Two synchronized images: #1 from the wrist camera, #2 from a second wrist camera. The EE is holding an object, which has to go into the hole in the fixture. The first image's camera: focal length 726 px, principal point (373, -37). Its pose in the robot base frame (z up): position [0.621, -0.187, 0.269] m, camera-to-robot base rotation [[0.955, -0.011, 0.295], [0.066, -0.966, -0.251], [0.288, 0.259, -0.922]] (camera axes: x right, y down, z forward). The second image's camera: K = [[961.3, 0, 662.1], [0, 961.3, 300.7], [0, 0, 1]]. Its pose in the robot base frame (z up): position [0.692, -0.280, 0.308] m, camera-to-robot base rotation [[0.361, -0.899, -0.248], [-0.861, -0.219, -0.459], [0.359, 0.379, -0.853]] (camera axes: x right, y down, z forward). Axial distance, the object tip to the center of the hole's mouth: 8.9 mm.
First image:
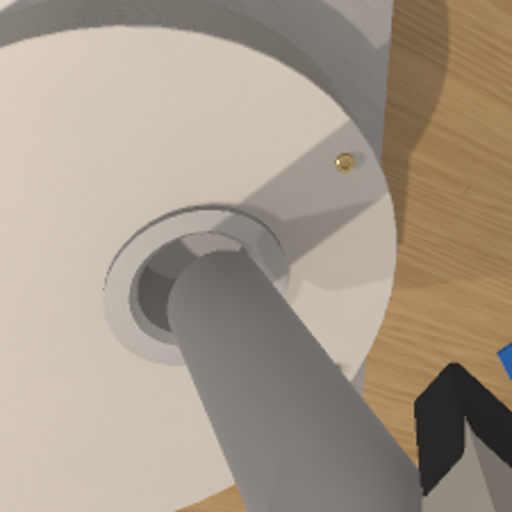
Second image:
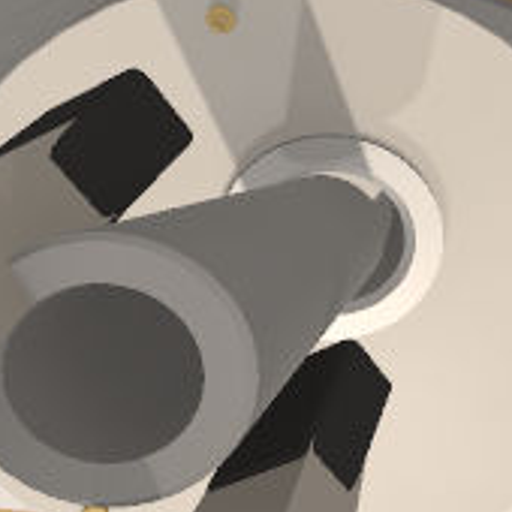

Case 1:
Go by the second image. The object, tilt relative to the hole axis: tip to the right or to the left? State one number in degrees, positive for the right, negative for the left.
9
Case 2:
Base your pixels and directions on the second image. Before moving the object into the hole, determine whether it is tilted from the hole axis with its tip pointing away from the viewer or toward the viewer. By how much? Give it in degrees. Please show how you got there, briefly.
Tip at (323, 235)
50 mm back along its center line: (266, 271)
If it were straight, that would be at (343, 345)
The difference has a component of 80.4 px toward the viewer
At about 6.51 px/mm, that's 80.4 / 6.51 = 12.4 mm
Its back end leans asin(12.4 / 50) = 14° that way, so its tip points away from the viewer
Final answer: Away, 14°
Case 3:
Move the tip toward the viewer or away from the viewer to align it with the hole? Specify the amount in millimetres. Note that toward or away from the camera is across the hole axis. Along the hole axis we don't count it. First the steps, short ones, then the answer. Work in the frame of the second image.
The second image: tip at (323, 235), hole at (334, 242)
The first image: tip at (217, 299), hole at (198, 289)
Let g be the gap along the axis, d the offset away from the second image's camera, and s the offset to the right in the second image
s ≈ -1.8 mm
In the second image it looks -1.7 mm out along the axis: 0.33 g + 0.94 d + 0.01 s = -1.7
In the first image it looks 2.9 mm out along the axis: 0.63 g + 0.27 d + 0.73 s = 2.9
Solving: g = 8.8 mm, d = -4.9 mm
Final answer: Away, 4.9 mm
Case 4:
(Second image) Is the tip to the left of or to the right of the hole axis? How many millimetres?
Left, 1.8 mm
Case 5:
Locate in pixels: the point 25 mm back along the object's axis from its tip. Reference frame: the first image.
(249, 353)
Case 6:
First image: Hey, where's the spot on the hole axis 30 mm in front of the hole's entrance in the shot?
(208, 390)
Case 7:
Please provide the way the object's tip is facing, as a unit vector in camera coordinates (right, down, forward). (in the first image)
[-0.44, 0.00, 0.90]
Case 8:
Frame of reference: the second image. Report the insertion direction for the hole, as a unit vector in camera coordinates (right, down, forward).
[-0.36, -0.38, 0.85]
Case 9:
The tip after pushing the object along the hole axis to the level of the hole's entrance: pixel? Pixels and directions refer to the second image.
(320, 220)
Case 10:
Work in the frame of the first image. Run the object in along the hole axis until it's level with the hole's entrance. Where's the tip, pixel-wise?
(214, 274)
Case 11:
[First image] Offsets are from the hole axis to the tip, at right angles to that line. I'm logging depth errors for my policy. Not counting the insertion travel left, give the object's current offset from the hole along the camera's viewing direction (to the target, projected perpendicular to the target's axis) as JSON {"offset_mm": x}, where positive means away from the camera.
{"offset_mm": -3.3}
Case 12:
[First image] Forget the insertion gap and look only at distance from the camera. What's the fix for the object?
Move it away from the camera.
